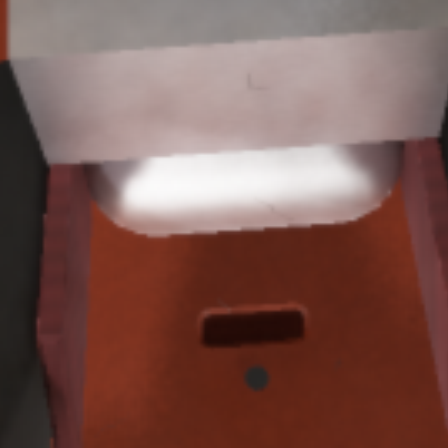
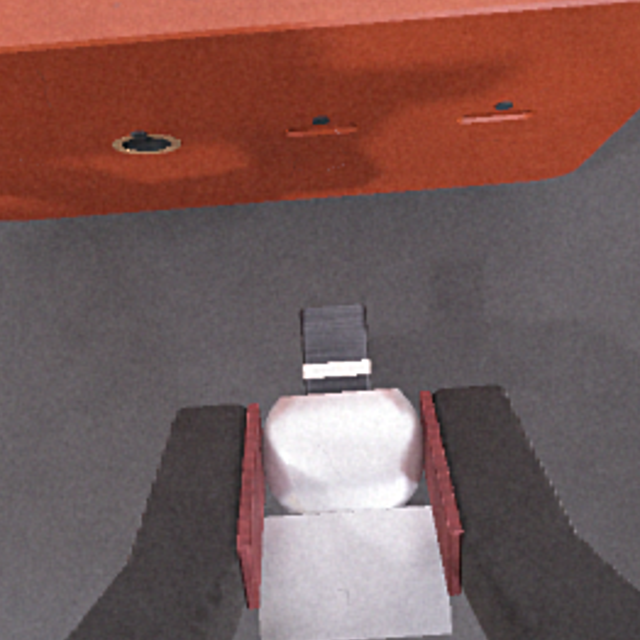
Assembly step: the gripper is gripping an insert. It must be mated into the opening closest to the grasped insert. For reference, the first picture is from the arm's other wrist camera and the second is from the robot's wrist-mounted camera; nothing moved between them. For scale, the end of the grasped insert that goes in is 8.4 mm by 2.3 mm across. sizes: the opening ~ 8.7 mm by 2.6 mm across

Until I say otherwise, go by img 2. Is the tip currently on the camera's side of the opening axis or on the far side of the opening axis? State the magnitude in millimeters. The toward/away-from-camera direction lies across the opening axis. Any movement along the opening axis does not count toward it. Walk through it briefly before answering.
Img 2: tip at x=332, y=307, opening at x=321, y=130
Img 1: tip at x=247, y=208, opening at x=253, y=325
Let g be the gap along the axis, d the offset away from img 2's camera, and s the offset to the right in img 2
s ≈ -0.2 mm
In img 2 it looks 21.3 mm out along the axis: 0.96 g + 0.28 d = 21.3
In img 1 it looks 8.6 mm out along the axis: 0.26 g + 0.97 d = 8.6
Solving: g = 21.3 mm, d = 3.2 mm
=> Far side, 3.2 mm
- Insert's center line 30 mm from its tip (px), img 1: x=235, y=41
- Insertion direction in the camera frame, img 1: [0.05, 0.38, 0.92]
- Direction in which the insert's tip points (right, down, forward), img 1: [0.05, 0.38, 0.92]
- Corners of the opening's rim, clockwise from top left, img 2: x=285, y=130, x=357, y=124, x=356, y=130, x=286, y=136
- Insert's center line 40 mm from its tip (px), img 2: x=355, y=620
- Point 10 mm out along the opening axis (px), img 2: x=327, y=212
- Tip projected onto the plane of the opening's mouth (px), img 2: x=320, y=138
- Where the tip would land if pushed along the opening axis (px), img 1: x=253, y=288
